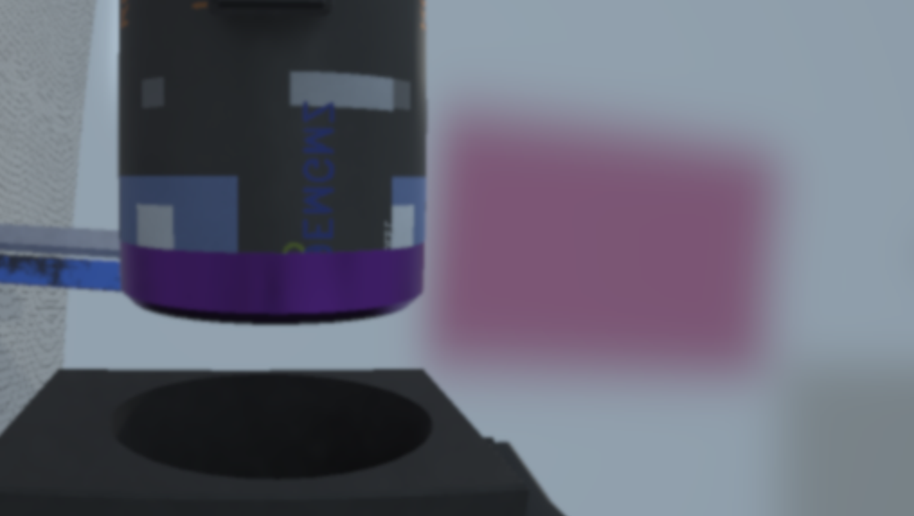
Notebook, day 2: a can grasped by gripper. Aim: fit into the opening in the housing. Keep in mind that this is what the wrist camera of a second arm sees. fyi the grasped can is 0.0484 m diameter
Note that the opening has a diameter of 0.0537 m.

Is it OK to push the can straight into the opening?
Yes. It's lined up and straight, so slide it straight in.
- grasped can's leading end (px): (272, 297)
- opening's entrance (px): (271, 416)
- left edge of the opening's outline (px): (112, 413)
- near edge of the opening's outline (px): (270, 479)
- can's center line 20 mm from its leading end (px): (272, 172)
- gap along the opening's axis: 20.1 mm
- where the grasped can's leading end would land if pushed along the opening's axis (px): (271, 416)
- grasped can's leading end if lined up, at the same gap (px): (272, 297)
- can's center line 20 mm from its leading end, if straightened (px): (272, 172)
